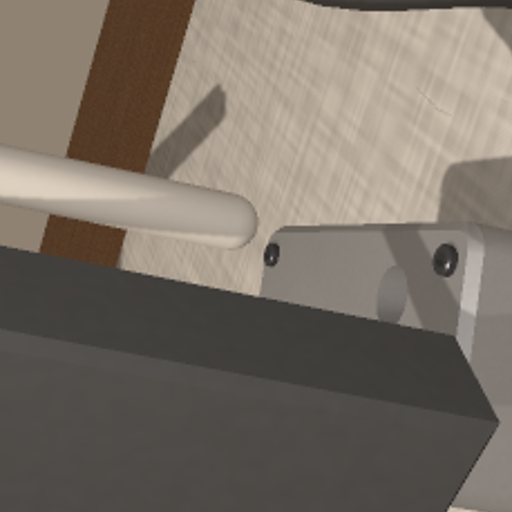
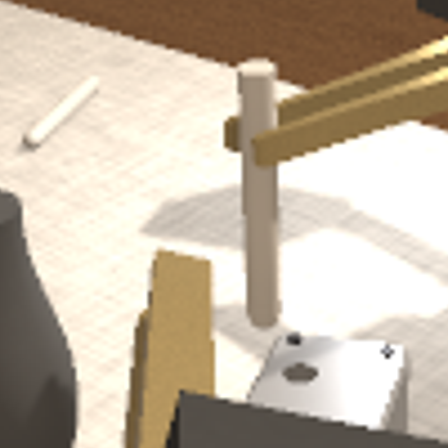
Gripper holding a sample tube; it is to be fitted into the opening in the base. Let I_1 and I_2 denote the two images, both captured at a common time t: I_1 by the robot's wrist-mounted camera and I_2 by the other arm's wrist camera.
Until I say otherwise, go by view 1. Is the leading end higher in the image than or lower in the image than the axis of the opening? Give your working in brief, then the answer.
Leading end at [255, 226], opening at [391, 296]
Gap along the axis ≈ 18.3 mm
Pushed straight in, it lands at [370, 251]
Its miss has a component of 40.5 px toward the top of the picture
Scale that way ≈ 6.98 px/mm
Offset = 40.5 / 6.98 = 5.8 mm
=> higher
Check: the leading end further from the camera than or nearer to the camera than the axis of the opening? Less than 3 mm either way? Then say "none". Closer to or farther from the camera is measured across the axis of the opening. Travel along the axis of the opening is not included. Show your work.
View 1: leading end at [255, 226], opening at [391, 296]
View 2: leading end at [264, 326], opening at [300, 373]
Let g be the gap along the axis, d the offset away from view 1's camera, and s the offset downward in view 1
s ≈ -5.8 mm
In view 1 it looks 20.2 mm out along the axis: 0.89 g + 0.46 d + 0.01 s = 20.2
In view 2 it looks 11.5 mm out along the axis: 0.82 g - 0.54 d - 0.19 s = 11.5
Solving: g = 18.3 mm, d = 8.6 mm
=> further
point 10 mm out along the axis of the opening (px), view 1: [325, 283]
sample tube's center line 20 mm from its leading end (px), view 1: [124, 199]
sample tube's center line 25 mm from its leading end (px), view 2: [261, 235]
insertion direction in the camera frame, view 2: [0.02, 0.88, 0.48]
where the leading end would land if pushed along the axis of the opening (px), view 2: [266, 388]
